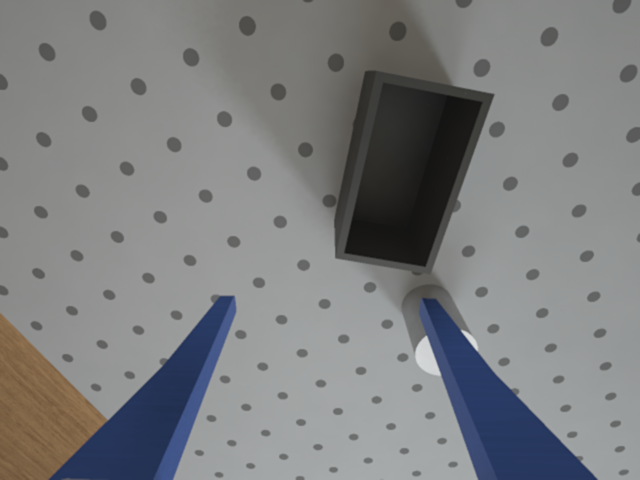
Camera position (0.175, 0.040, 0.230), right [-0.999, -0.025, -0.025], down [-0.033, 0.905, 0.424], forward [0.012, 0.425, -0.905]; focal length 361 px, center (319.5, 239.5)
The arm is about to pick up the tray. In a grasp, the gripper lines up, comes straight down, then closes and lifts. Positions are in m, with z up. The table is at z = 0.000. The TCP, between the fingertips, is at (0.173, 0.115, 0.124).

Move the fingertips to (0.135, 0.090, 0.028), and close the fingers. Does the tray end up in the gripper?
Yes.

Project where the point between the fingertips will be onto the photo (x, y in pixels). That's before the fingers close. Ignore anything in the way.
(397, 169)

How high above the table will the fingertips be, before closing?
0.028 m
